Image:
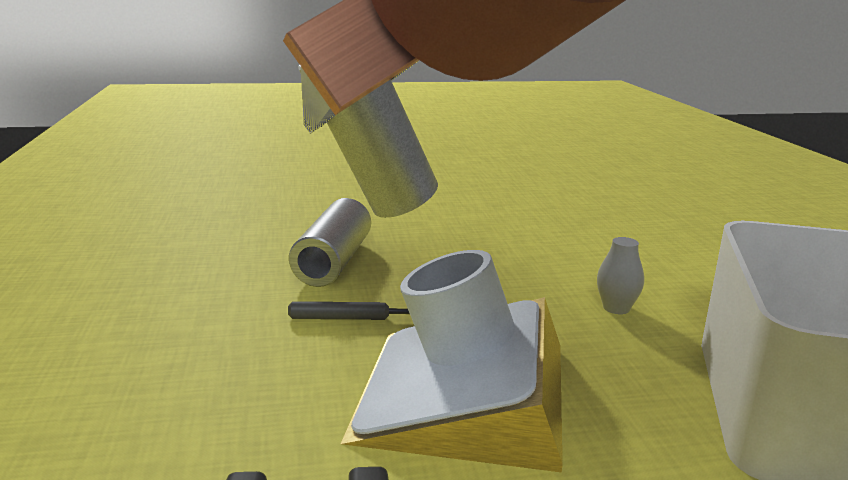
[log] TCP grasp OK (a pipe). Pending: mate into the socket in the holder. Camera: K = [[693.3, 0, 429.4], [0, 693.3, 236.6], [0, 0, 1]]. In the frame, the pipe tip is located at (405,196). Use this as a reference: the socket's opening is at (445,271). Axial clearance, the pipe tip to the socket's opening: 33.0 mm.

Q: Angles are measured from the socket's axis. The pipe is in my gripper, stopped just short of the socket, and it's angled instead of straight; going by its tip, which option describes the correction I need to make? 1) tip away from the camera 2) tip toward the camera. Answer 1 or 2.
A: 2
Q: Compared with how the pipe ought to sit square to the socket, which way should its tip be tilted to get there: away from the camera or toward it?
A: Toward it
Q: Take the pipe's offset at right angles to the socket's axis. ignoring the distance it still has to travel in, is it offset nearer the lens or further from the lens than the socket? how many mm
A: further from the lens, 14.4 mm
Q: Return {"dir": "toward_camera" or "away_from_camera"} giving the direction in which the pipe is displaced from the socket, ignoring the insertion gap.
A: {"dir": "away_from_camera"}
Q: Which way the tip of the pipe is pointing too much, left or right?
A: It points too much to the right.
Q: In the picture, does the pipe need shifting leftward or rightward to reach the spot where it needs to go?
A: It needs shifting rightward.
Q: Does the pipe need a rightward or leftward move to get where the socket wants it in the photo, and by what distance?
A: Rightward, 4.9 mm
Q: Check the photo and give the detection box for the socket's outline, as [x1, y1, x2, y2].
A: [407, 253, 483, 290]
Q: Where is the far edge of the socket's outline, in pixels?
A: (440,259)
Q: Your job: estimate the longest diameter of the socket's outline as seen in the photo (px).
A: 80
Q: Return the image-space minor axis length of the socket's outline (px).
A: 28
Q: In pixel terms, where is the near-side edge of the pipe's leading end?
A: (411,211)
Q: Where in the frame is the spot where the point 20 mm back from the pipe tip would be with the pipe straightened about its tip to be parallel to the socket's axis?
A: (389,153)
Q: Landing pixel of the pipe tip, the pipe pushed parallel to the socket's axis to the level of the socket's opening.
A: (430,264)
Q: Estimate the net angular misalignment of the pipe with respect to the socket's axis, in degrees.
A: 13
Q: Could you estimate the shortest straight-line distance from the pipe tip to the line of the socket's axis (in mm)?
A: 15.2
